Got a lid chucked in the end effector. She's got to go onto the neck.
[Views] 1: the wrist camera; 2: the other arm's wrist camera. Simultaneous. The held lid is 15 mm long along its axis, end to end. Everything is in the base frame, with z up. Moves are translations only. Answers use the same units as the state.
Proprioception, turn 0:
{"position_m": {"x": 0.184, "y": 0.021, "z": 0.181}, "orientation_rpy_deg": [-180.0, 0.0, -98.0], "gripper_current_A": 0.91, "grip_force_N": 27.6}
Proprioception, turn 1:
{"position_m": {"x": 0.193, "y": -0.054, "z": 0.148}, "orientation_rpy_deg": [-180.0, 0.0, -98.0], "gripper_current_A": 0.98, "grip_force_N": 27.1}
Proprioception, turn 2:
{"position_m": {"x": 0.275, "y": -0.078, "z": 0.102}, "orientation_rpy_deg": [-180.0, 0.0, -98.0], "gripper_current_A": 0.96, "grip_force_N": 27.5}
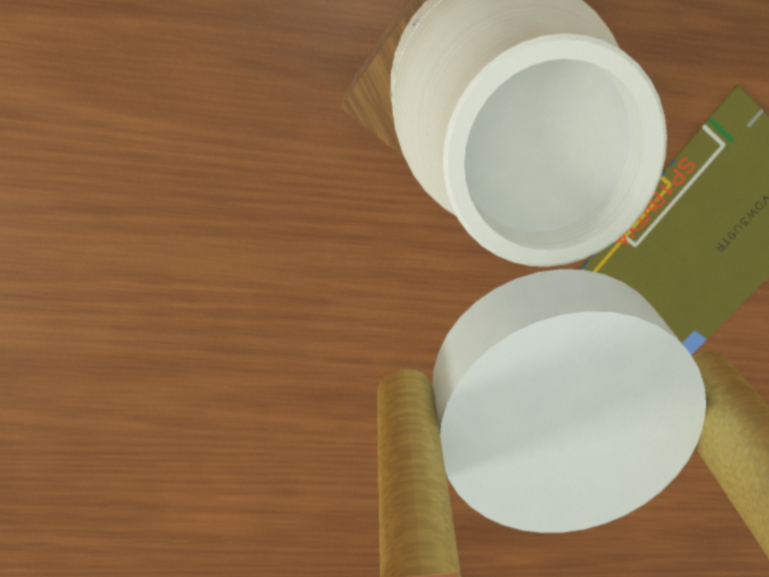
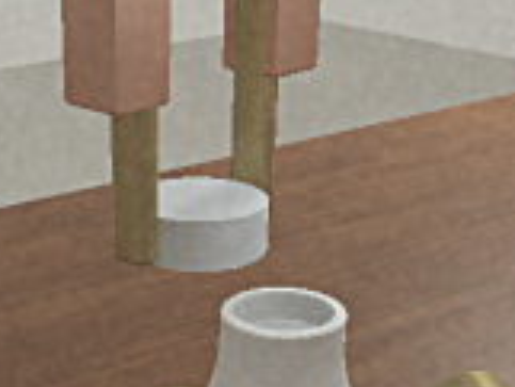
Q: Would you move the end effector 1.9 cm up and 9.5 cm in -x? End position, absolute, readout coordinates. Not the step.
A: {"x": 0.180, "y": -0.078, "z": 0.121}

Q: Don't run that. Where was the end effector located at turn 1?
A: {"x": 0.193, "y": -0.054, "z": 0.148}
